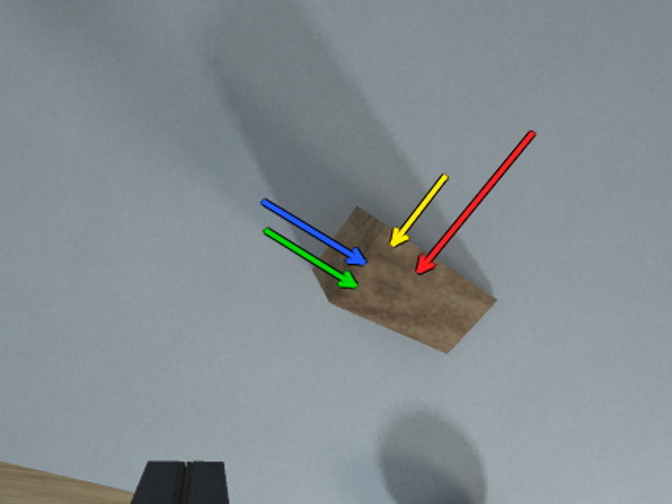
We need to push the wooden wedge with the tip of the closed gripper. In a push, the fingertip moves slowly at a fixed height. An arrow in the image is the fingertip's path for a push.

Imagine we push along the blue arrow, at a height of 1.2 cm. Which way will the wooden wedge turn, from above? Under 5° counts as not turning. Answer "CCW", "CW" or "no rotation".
no rotation
